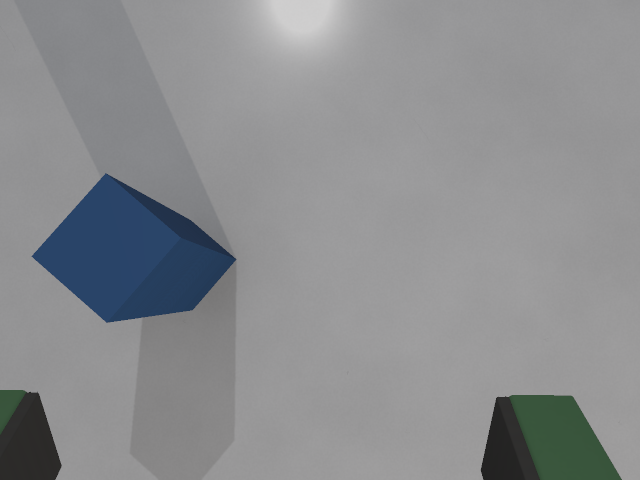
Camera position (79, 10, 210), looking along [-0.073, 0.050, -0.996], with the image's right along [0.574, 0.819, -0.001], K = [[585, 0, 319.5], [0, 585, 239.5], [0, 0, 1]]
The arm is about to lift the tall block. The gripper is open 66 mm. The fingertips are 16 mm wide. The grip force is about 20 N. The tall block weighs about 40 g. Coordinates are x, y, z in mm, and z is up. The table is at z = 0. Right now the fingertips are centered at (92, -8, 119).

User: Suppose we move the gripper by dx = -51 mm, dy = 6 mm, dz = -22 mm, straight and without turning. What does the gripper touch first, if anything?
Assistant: Nothing

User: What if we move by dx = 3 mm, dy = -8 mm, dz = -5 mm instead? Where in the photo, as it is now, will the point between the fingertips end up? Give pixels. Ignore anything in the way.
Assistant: (244, 469)

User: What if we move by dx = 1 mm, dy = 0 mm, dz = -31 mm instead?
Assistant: (284, 397)

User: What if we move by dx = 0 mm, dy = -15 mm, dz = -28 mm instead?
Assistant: (219, 441)

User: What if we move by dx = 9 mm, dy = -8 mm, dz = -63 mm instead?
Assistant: (284, 419)
